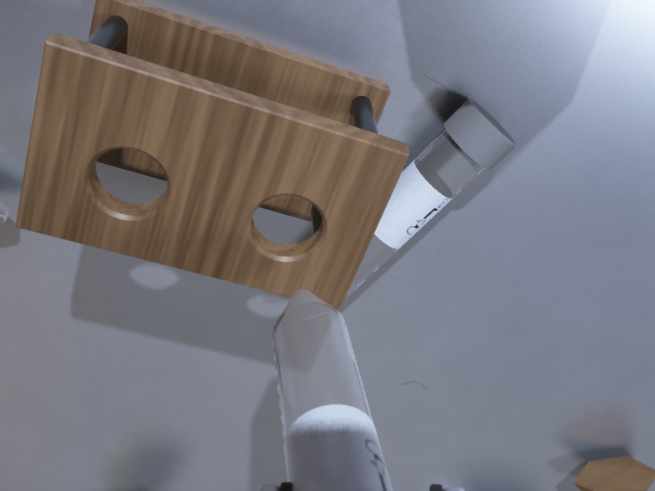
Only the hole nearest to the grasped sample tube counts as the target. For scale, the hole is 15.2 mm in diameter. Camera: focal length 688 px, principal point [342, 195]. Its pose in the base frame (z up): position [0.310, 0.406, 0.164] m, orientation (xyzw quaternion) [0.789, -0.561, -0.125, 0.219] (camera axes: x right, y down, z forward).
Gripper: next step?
Tilt the grasped sample tube's back end 6° left and 4° farther from the camera, pivoting on its leading end. Shift the grasped sample tube 3.4 mm left and 8.9 mm closer to the camera. Then push it straight in.
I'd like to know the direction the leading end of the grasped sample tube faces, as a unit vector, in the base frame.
[-0.10, 0.08, -0.99]
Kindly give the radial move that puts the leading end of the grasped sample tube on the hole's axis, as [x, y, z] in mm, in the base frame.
[7.6, 5.9, 0.0]
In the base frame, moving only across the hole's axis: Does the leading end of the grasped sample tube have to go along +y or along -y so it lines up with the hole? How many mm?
5.9 mm +y
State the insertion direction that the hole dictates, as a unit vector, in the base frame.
[0.00, 0.00, -1.00]
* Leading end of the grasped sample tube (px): [302, 296]
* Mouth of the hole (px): [287, 228]
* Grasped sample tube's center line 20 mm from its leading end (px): [314, 359]
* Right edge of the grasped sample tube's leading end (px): [310, 296]
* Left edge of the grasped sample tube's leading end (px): [293, 296]
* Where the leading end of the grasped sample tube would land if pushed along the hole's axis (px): [302, 264]
